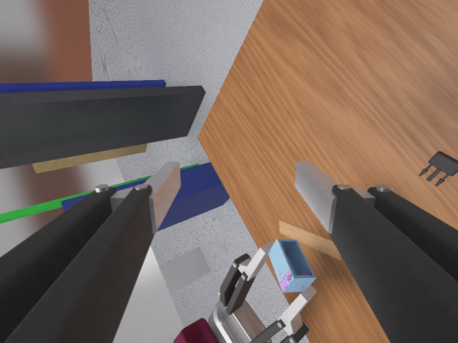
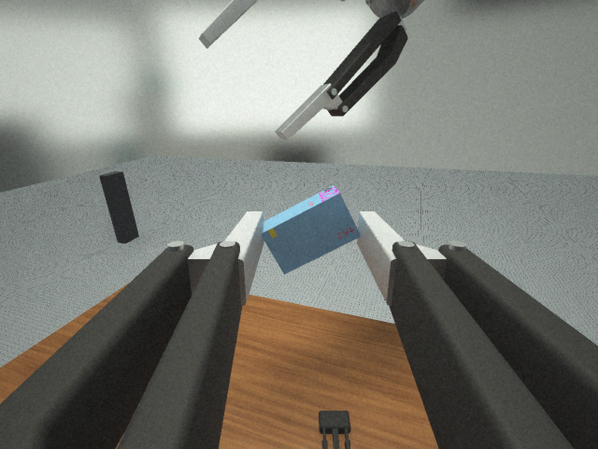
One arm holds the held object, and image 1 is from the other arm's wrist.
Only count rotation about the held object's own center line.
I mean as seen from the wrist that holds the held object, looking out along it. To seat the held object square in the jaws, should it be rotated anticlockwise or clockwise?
clockwise
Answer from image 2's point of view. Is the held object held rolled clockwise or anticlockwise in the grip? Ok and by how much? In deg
anticlockwise, 28°
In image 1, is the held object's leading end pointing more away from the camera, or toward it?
toward
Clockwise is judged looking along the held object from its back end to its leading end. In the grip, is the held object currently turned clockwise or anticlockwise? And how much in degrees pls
anticlockwise, 28°
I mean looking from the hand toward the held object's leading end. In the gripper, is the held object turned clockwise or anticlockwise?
anticlockwise
